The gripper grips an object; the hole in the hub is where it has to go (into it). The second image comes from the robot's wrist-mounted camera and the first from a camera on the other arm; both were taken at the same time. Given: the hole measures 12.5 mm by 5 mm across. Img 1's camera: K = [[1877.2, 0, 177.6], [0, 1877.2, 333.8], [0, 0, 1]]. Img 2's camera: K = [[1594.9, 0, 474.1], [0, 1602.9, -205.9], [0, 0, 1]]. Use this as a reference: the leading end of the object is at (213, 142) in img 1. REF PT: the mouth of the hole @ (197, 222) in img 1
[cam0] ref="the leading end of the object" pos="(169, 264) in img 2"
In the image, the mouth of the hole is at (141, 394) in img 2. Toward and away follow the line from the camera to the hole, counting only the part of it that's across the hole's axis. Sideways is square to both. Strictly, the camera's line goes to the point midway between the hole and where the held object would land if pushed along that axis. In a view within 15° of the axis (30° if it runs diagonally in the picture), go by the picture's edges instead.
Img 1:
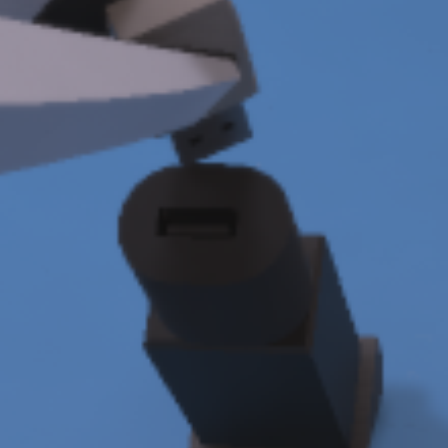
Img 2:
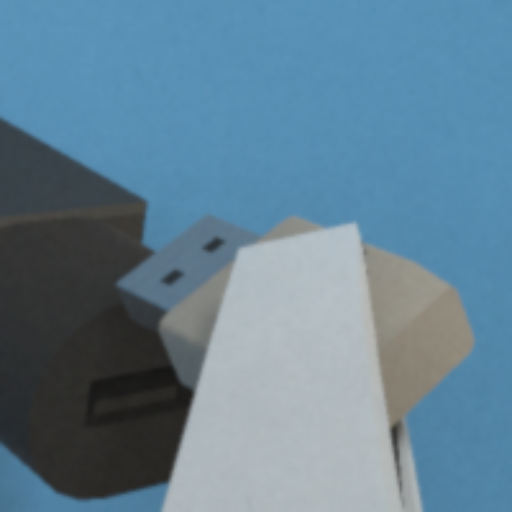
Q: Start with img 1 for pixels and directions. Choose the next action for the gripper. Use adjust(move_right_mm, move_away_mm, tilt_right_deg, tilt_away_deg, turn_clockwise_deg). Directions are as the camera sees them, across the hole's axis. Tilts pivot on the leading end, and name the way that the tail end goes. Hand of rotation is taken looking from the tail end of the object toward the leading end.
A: adjust(-7.1, -11.4, -2, -4, 30)
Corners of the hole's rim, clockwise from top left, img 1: (159, 206), (239, 208), (235, 238), (155, 236)
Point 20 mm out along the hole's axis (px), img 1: (169, 161)
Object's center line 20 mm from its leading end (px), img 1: (188, 68)
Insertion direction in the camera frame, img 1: [0.21, 0.38, 0.90]
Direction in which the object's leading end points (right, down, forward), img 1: [0.20, 0.45, 0.87]
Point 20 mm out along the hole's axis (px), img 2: (255, 478)
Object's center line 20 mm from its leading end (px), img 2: (288, 320)
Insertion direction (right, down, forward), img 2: [-0.68, -0.12, 0.72]
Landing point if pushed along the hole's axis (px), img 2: (166, 263)
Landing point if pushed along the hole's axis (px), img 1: (213, 144)
